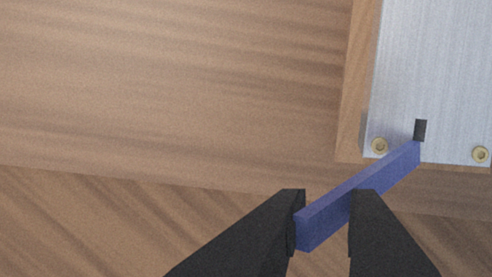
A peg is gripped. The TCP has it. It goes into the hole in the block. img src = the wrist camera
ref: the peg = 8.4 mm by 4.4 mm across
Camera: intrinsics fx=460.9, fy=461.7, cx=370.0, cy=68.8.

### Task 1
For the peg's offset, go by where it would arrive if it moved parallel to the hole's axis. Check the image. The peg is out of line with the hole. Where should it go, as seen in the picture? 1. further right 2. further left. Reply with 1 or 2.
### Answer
1

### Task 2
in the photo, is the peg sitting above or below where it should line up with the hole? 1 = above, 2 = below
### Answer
2

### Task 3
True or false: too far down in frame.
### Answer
True

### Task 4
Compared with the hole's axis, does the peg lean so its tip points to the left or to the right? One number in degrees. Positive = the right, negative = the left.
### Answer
+35.0

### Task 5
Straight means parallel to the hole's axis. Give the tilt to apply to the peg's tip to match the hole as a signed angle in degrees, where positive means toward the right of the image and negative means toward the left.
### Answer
-35.0°

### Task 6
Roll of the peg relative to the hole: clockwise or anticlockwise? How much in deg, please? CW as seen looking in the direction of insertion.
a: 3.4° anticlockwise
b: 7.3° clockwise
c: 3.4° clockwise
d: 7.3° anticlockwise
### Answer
d

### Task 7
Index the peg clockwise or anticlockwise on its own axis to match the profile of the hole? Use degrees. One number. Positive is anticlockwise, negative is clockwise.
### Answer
-7.3

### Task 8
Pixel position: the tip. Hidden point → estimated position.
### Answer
(414,152)

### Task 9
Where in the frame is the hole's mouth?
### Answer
(419,130)

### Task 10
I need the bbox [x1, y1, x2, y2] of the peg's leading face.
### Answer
[408, 140, 420, 164]

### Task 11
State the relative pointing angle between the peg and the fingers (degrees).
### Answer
27.8

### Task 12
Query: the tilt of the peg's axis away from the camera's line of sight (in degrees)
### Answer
27.8

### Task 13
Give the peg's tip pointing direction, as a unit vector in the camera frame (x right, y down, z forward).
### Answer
[0.46, -0.11, 0.88]

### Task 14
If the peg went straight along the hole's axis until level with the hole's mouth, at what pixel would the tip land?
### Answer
(413,150)
